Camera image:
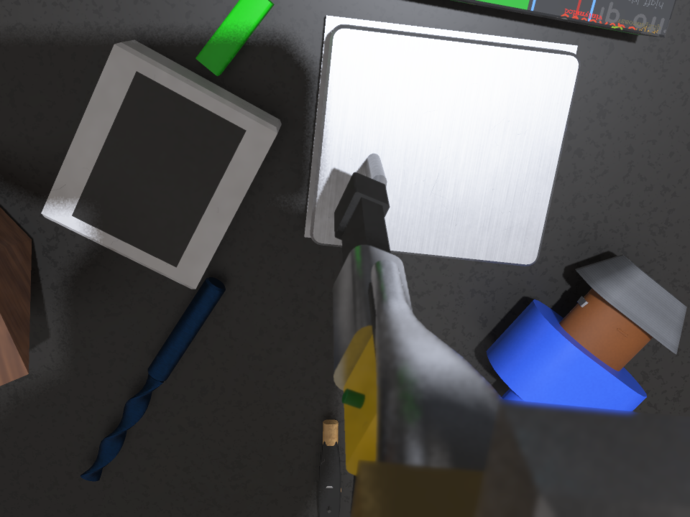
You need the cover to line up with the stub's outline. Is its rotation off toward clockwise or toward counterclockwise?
It's off toward clockwise.
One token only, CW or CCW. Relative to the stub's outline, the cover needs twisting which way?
CCW
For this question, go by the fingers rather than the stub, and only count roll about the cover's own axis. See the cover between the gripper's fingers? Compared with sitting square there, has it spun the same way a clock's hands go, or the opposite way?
It has spun the same way as a clock's hands, by 17°.
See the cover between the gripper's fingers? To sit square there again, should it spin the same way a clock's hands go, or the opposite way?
It should spin the opposite way to a clock's hands, by 17°.
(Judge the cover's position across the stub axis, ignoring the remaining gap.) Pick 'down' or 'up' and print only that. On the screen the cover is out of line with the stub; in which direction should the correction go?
up
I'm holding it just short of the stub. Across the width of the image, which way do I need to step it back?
To the right.
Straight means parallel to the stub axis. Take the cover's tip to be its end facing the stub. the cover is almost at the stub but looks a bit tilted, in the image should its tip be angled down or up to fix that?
its tip should be angled down.
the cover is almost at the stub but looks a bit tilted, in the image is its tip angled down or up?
its tip is angled up.
